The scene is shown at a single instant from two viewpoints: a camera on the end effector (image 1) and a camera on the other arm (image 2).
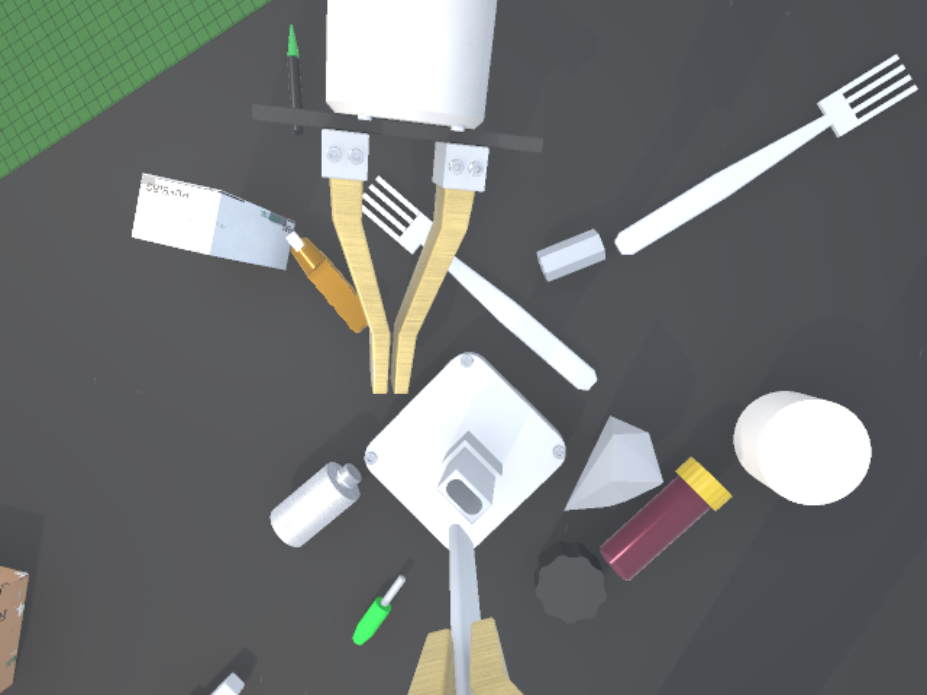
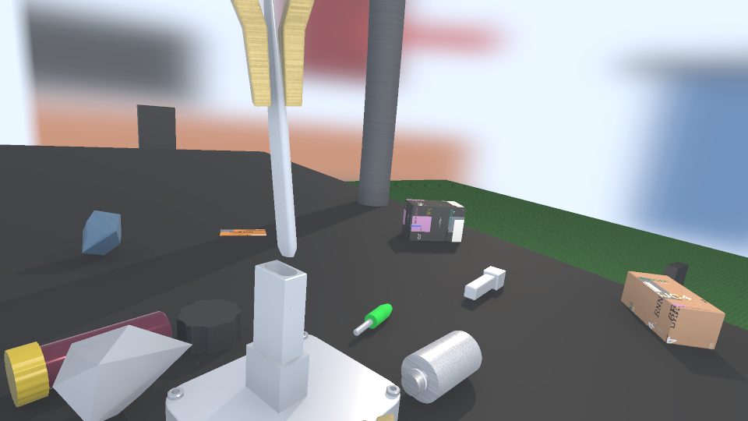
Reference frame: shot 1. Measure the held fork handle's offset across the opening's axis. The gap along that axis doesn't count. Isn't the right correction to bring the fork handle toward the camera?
Yes
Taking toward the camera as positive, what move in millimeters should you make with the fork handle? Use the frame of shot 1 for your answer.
12.9 mm
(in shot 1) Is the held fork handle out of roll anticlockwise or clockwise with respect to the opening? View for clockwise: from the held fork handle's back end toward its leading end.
clockwise
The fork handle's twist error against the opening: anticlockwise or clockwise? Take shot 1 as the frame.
The twist error is clockwise.
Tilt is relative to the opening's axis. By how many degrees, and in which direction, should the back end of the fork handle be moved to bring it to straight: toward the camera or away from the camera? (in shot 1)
5°, toward the camera
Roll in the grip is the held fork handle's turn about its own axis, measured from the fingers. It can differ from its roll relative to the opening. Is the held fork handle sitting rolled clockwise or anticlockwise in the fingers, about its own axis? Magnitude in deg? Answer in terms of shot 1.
anticlockwise, 23°
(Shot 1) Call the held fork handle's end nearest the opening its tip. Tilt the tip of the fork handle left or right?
Right
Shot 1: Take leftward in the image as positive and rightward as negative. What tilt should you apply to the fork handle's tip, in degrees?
-9°
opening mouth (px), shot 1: (464, 497)
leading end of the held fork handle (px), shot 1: (460, 531)
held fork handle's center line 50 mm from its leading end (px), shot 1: (466, 622)
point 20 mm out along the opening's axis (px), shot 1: (458, 516)
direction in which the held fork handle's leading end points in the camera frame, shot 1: [-0.04, -0.19, 0.98]
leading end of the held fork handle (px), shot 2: (287, 255)
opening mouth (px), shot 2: (280, 269)
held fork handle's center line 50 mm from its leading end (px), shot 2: (278, 137)
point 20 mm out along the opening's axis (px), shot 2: (282, 220)
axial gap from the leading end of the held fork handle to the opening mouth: 0.8 mm
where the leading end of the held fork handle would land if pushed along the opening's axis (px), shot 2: (287, 257)
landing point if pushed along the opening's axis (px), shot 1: (461, 530)
